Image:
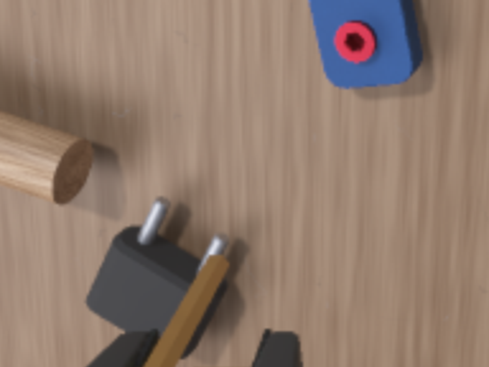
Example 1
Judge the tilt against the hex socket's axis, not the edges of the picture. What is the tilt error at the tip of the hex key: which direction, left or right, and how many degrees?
Left, 13°
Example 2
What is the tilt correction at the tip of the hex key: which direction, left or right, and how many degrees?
Right, 13°
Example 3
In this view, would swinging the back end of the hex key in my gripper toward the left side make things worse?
No
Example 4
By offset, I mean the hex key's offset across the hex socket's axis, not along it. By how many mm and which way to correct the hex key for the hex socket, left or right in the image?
4 mm left
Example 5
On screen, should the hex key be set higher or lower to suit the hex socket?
higher
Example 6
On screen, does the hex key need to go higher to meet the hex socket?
Yes
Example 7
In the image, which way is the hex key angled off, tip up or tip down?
Tip down
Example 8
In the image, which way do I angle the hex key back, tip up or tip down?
Tip up
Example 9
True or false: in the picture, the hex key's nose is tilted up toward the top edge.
False
